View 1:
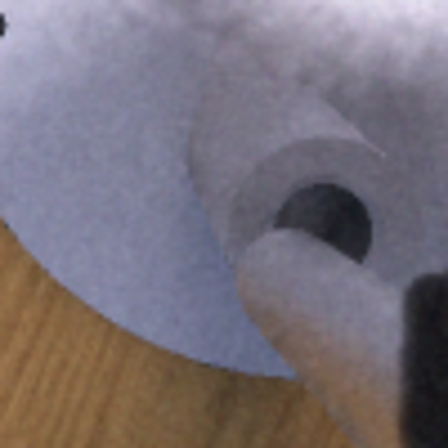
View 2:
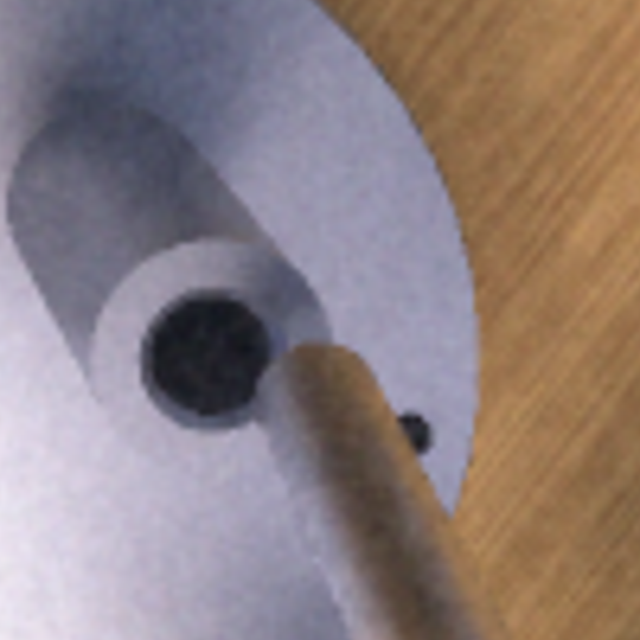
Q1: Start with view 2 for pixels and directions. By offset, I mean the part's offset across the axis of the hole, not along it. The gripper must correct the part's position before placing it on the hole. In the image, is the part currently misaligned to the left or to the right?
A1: To the right
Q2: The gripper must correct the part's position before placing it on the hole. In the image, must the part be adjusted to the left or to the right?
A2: To the left
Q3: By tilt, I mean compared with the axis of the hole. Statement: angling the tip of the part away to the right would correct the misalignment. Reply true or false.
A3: false
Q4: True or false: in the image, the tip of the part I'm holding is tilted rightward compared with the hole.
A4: True
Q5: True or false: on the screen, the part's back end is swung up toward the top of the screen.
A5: False
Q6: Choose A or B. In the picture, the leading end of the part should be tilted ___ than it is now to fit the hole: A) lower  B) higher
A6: A
